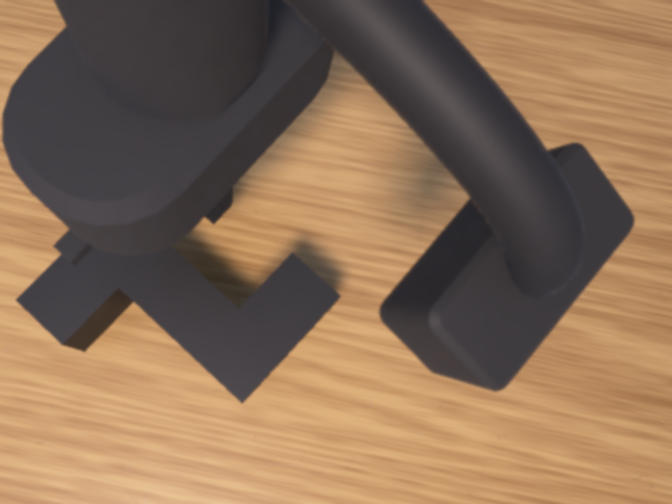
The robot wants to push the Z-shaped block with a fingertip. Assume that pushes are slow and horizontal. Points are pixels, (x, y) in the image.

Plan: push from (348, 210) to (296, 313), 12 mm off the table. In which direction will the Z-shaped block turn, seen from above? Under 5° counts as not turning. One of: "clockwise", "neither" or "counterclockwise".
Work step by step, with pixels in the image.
In the image, it goes mostly down.
The center of mass is at (183, 304).
The push's line passes right of the center of mass.
Pushing down, right of the center of mass, turns it clockwise.
Answer: clockwise
